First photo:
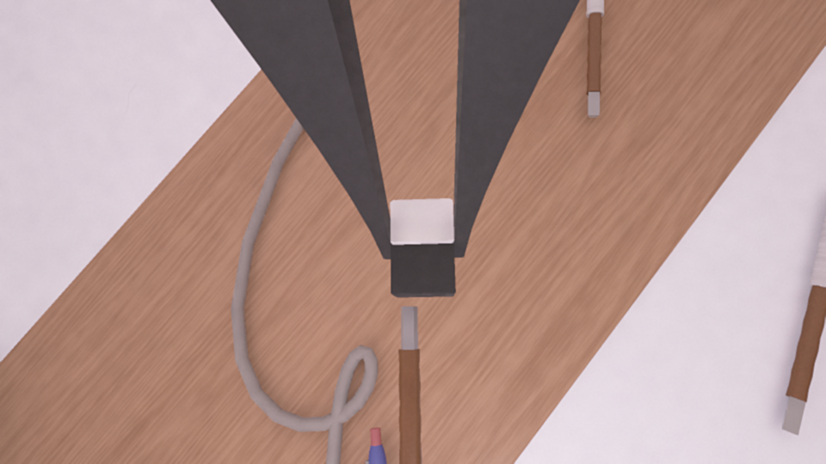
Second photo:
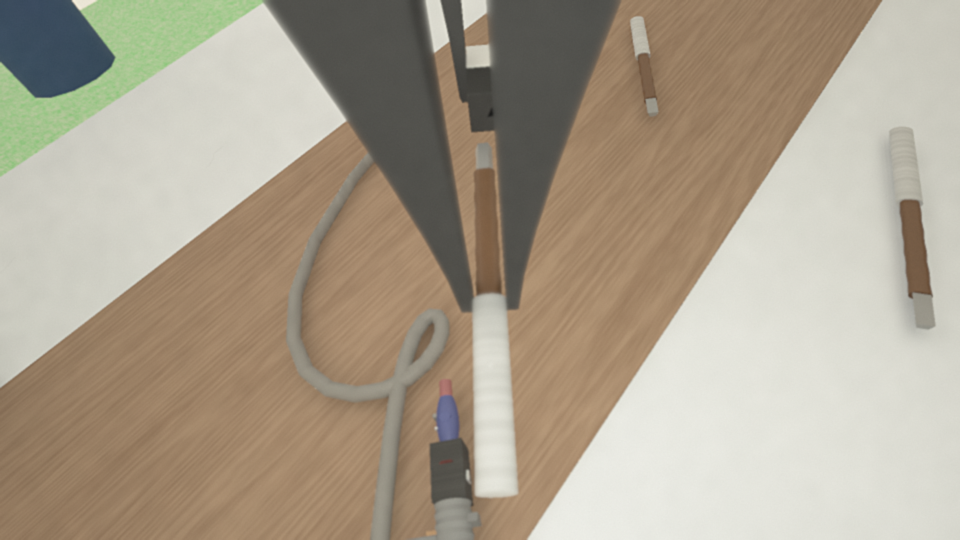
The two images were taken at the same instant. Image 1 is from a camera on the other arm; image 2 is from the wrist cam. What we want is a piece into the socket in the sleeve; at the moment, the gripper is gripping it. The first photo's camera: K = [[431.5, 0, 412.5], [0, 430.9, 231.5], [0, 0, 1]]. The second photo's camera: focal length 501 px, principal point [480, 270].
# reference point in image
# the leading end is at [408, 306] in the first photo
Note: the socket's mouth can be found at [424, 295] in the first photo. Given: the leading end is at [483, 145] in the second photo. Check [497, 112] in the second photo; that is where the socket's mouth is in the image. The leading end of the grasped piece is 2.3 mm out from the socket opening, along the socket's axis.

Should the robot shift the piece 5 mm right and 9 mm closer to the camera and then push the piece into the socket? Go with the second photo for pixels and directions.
No. Roll the piece 3° clockwise, as seen from its tail end. Then make that move, and guide it straight in.
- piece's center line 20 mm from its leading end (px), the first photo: [409, 380]
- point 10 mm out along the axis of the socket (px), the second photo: [499, 135]
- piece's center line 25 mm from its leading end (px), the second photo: [485, 208]
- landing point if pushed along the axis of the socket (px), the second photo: [483, 140]
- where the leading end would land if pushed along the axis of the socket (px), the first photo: [408, 298]
